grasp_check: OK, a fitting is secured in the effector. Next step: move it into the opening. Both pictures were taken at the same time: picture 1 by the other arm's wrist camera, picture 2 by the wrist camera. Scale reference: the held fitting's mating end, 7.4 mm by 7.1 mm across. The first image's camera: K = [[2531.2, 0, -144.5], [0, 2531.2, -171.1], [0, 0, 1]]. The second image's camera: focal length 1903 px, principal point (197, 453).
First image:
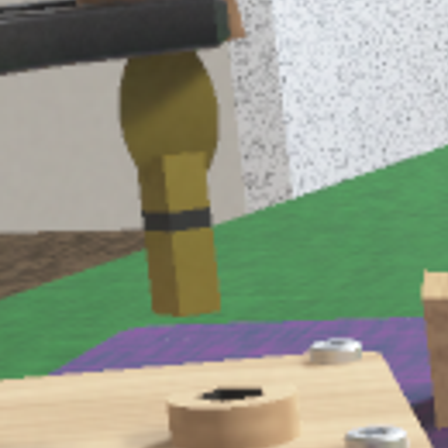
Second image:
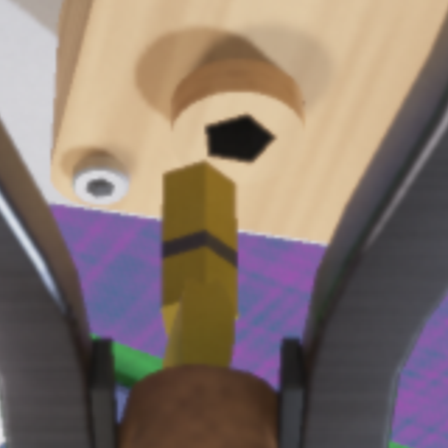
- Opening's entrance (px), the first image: (231, 394)
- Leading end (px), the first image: (190, 310)
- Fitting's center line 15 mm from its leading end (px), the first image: (174, 168)
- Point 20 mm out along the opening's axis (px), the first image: (210, 207)
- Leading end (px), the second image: (197, 184)
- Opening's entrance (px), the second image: (237, 139)
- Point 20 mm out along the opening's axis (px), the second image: (240, 293)
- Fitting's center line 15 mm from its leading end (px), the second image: (197, 306)
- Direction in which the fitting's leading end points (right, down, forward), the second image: [0.00, -0.84, 0.54]
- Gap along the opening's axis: 1.00 cm
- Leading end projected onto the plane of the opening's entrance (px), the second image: (197, 108)
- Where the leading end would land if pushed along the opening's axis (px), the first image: (200, 406)
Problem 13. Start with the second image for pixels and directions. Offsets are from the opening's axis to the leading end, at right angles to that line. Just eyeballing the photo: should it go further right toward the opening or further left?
It should go further right.
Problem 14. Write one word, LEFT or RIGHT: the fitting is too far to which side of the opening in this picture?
LEFT
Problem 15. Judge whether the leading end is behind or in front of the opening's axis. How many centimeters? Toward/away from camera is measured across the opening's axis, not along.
0.46 cm in front
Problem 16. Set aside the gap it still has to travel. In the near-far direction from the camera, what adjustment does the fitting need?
Move it farther from the camera.
